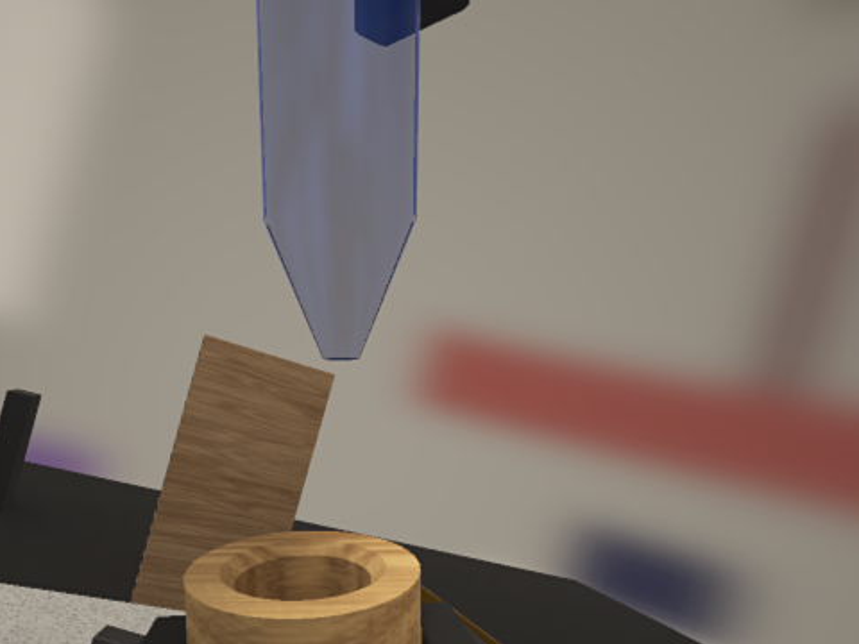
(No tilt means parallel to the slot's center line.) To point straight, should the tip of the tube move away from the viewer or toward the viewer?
toward
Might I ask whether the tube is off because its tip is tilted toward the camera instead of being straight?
No
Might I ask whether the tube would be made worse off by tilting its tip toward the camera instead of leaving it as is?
No
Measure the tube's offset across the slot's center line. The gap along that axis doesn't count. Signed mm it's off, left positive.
-6 mm
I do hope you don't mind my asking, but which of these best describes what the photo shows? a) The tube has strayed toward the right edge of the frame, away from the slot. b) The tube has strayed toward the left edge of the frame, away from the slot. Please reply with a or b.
a
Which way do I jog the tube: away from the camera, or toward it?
away
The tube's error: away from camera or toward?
Toward the camera.
